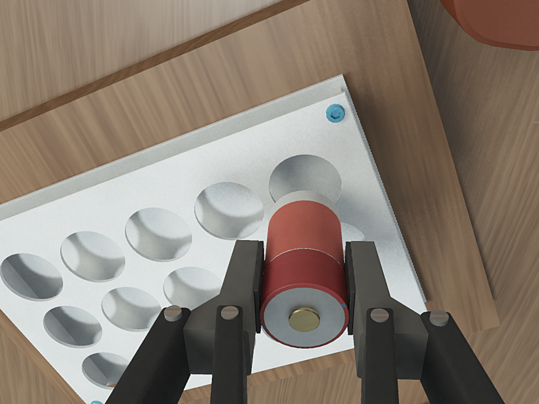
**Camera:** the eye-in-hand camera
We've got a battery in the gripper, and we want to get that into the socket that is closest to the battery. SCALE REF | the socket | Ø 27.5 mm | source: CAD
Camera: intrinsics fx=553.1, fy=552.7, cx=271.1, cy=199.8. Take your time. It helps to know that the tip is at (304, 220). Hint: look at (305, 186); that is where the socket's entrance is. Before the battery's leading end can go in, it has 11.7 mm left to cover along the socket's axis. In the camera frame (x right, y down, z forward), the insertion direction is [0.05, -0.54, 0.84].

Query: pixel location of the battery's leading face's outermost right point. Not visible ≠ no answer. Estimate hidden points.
(340, 220)
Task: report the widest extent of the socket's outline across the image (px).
73 px
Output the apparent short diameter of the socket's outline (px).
62 px
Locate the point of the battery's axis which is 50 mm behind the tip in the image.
(304, 318)
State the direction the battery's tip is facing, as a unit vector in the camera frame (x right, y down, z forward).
[0.05, -0.54, 0.84]
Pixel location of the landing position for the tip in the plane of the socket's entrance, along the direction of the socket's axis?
(304, 203)
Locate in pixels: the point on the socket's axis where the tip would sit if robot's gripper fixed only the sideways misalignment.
(305, 203)
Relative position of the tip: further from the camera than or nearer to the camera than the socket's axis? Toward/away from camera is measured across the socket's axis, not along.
Further
